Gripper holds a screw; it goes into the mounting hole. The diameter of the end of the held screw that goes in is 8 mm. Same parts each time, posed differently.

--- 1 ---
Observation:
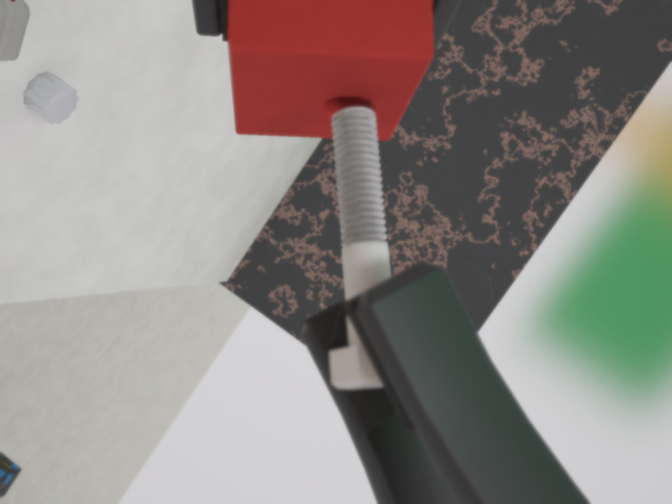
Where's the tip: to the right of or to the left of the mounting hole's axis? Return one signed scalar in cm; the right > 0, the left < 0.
+0.10
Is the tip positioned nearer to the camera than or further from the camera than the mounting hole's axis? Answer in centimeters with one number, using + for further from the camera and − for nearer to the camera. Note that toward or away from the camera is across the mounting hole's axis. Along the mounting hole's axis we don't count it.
-0.48
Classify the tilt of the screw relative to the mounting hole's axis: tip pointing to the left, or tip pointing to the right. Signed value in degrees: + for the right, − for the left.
-4.0

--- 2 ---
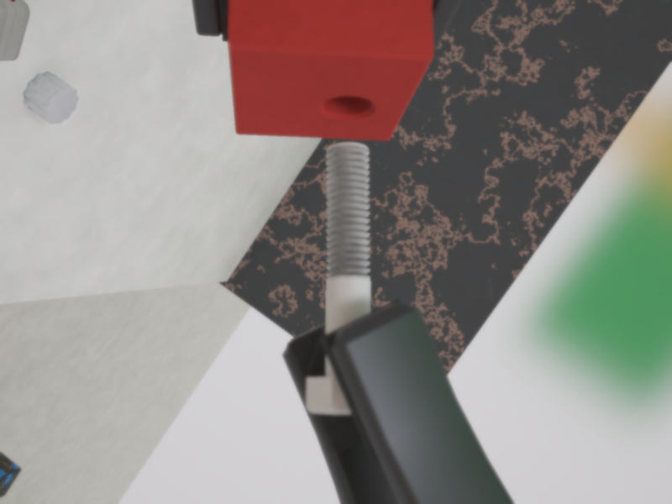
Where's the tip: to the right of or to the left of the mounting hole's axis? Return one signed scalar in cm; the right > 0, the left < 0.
0.00
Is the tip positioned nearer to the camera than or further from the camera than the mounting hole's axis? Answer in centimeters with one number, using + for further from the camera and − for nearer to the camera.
0.00
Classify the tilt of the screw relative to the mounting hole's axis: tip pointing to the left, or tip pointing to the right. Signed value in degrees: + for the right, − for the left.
+0.2

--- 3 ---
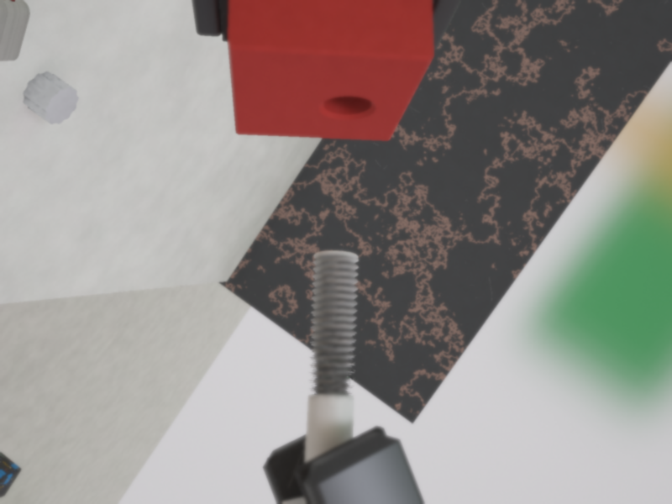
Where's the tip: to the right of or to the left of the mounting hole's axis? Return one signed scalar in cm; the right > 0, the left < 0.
-0.22
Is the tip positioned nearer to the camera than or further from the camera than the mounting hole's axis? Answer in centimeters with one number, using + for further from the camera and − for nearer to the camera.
-0.12
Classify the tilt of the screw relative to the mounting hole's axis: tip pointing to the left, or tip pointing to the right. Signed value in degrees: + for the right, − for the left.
+2.2
